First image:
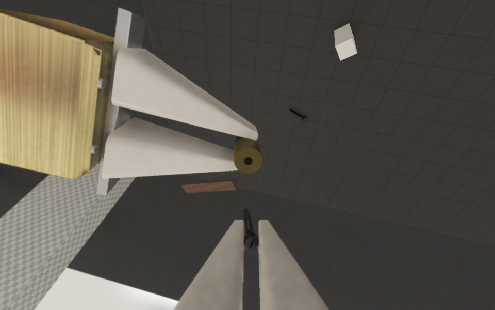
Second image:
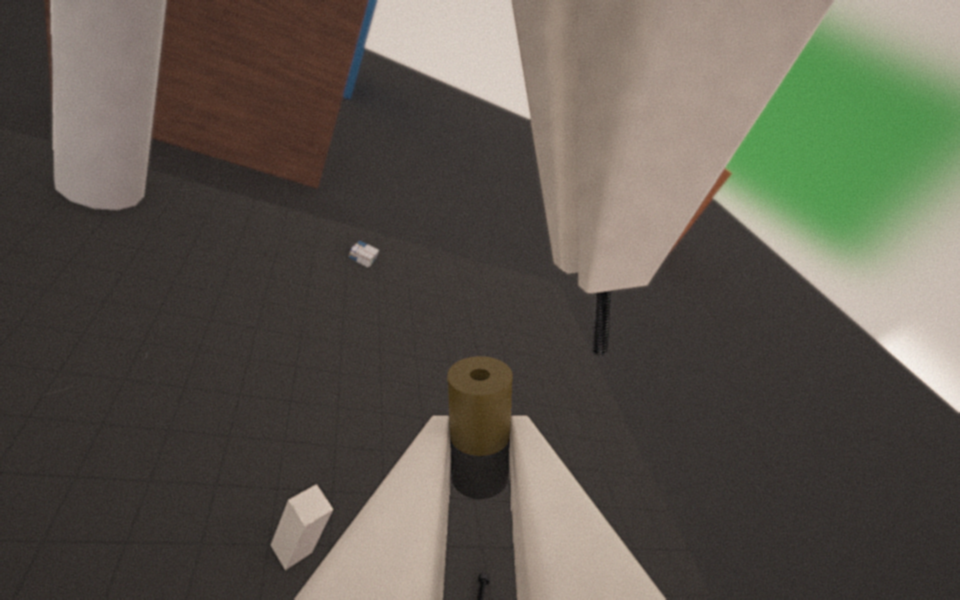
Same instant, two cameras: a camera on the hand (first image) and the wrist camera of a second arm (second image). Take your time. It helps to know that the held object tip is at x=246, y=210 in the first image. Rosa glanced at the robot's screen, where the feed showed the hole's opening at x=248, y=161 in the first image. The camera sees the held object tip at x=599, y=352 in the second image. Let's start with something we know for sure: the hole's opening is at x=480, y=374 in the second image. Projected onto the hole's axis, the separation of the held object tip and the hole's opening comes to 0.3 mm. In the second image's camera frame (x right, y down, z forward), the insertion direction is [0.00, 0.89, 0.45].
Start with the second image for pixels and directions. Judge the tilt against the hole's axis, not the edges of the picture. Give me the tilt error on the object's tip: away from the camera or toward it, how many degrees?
Toward the camera, 2°
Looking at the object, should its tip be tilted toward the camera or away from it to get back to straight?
away
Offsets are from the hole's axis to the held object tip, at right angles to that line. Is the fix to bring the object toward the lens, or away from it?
Toward the lens, 13.7 mm.
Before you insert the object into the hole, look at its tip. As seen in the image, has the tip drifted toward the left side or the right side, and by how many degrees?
The right side, 3 degrees
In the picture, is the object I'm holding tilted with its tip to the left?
No
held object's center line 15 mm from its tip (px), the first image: x=249, y=226
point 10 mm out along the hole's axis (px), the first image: x=248, y=169
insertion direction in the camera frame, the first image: [-0.03, -0.38, 0.93]
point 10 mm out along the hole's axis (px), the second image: x=480, y=338
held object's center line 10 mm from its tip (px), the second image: x=602, y=316
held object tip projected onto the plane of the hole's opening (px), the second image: x=599, y=353
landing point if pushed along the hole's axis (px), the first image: x=246, y=210
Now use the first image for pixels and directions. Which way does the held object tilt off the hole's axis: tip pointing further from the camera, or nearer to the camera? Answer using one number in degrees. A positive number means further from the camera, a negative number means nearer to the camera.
1
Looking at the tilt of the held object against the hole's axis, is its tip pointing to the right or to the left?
left
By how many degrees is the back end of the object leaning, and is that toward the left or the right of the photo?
3°, toward the right.
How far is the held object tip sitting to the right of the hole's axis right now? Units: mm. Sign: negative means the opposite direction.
-2.6
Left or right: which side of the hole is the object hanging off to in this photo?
left
